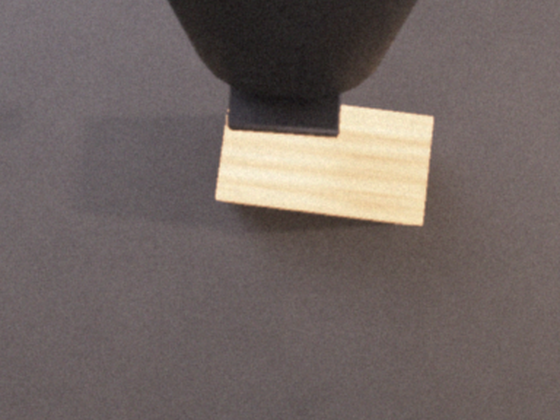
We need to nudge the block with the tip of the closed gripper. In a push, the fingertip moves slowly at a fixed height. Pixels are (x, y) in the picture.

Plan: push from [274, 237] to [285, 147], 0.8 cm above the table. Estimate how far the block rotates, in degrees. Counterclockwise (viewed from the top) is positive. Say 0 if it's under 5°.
-45
